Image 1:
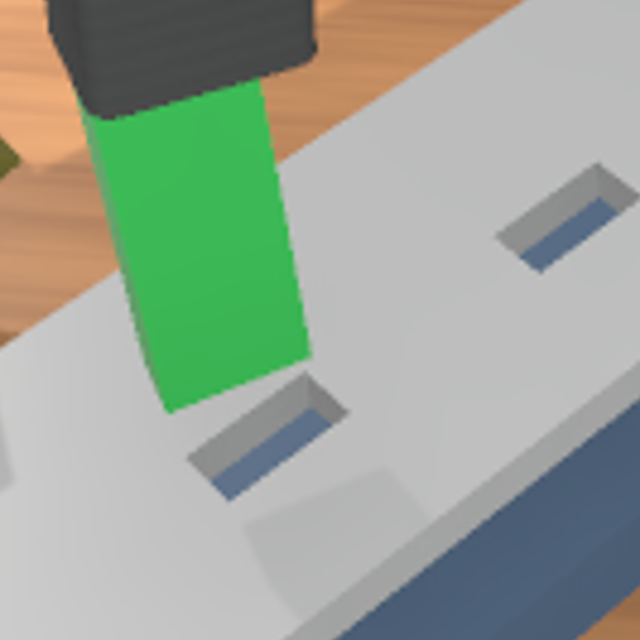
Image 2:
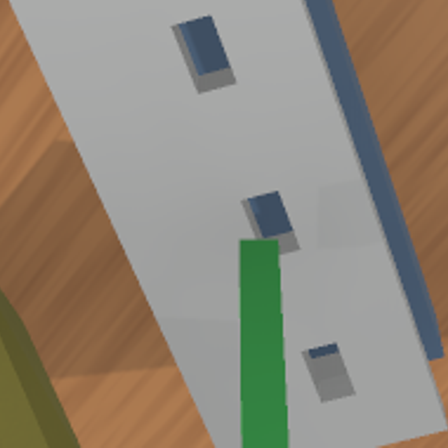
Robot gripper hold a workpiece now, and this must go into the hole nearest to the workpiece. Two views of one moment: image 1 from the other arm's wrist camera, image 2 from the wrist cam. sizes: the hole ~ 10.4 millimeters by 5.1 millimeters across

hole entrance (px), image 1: (267, 435)
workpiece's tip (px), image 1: (228, 359)
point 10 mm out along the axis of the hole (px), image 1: (247, 341)
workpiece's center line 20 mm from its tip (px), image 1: (182, 154)
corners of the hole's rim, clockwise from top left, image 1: (183, 458), (304, 371), (350, 413), (228, 502)
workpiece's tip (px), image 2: (258, 270)
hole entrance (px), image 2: (271, 225)
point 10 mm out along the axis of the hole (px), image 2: (273, 280)
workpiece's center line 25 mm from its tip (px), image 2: (263, 435)
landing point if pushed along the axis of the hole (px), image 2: (257, 232)
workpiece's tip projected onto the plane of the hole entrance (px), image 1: (242, 423)

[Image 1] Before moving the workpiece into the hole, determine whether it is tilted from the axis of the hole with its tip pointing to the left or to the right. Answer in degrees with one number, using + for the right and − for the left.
0.0

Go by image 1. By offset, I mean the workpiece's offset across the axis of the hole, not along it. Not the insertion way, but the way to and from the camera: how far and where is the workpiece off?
1.5 mm too far from the camera

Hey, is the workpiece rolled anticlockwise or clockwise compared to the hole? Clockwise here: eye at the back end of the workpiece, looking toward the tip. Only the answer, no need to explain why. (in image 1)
clockwise

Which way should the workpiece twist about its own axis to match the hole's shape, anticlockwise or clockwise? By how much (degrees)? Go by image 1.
anticlockwise, 17.3°

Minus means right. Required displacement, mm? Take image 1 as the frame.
-1.5 mm

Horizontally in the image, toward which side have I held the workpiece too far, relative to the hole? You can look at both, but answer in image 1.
The left.

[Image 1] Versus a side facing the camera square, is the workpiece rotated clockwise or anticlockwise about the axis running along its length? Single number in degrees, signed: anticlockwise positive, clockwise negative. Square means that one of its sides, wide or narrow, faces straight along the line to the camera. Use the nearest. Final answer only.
+9.7
